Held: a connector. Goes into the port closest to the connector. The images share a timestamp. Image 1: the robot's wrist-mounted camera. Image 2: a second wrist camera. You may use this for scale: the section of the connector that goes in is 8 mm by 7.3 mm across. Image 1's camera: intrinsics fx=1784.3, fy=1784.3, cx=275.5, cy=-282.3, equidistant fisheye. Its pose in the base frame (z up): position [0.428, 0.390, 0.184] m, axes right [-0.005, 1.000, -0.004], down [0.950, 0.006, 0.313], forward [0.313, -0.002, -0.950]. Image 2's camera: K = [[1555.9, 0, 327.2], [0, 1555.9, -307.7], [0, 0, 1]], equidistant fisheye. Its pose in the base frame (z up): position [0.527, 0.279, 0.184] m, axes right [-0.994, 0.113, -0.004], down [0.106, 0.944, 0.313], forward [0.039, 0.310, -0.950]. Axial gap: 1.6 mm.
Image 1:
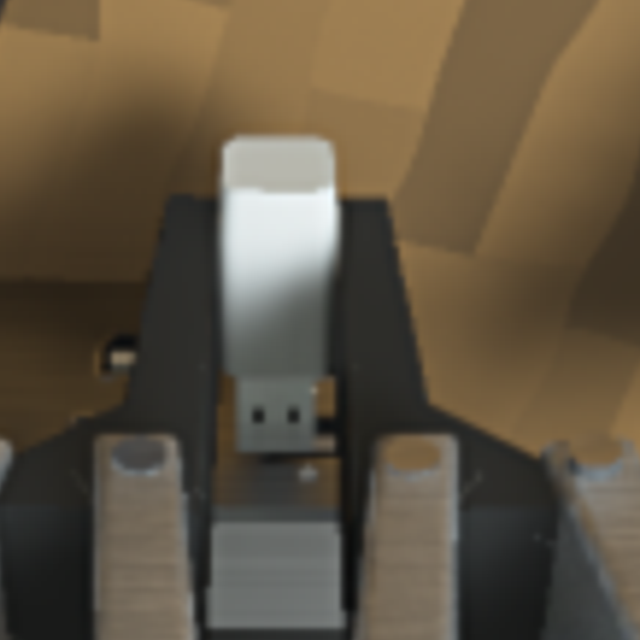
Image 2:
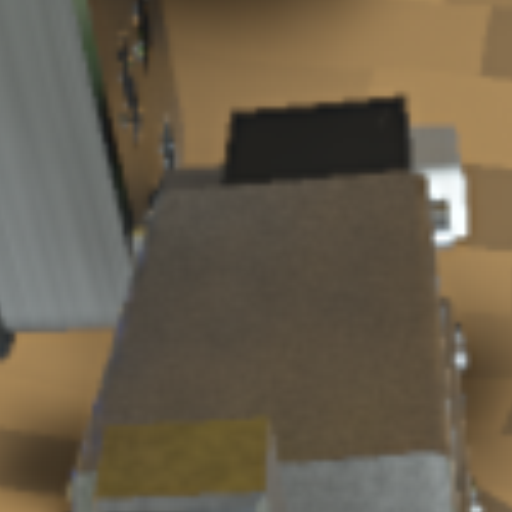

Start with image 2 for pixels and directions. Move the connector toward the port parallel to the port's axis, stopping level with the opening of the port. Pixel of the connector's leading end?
(151, 205)

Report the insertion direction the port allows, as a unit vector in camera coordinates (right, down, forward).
[-0.99, 0.11, 0.04]

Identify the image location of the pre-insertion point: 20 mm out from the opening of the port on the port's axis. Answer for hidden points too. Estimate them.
(320, 210)

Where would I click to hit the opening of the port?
(157, 223)

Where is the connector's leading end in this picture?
(165, 204)

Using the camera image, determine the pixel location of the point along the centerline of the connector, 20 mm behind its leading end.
(330, 192)

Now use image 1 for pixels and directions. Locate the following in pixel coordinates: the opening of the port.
(307, 437)

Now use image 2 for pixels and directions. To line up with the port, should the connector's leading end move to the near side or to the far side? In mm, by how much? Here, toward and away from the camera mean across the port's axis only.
3 mm to the far side

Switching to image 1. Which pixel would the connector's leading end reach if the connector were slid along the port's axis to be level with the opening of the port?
(275, 443)

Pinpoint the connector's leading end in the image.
(275, 432)

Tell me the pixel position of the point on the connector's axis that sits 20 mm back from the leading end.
(277, 289)

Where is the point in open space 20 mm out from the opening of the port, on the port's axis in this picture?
(310, 295)
